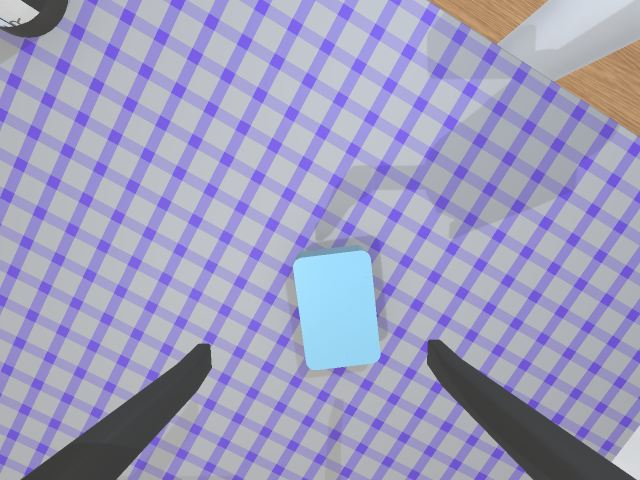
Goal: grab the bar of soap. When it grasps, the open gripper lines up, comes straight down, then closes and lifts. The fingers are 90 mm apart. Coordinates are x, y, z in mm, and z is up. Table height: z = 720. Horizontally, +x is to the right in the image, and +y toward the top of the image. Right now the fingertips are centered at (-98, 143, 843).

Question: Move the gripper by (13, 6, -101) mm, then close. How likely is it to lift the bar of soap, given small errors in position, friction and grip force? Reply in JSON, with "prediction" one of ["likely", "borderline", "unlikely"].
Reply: {"prediction": "likely"}

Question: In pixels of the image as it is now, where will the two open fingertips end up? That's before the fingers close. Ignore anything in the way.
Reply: (275, 278) and (397, 276)
